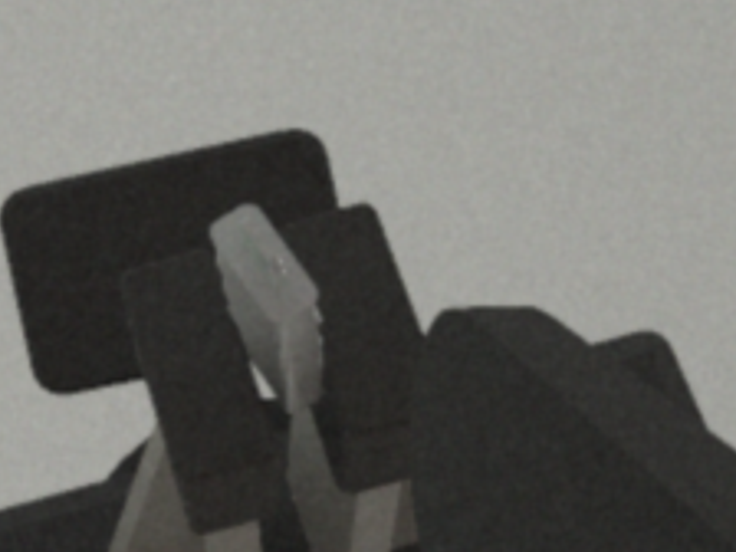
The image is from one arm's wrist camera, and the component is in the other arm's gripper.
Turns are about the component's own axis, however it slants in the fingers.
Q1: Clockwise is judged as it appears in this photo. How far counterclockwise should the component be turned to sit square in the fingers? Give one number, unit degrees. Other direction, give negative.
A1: -16
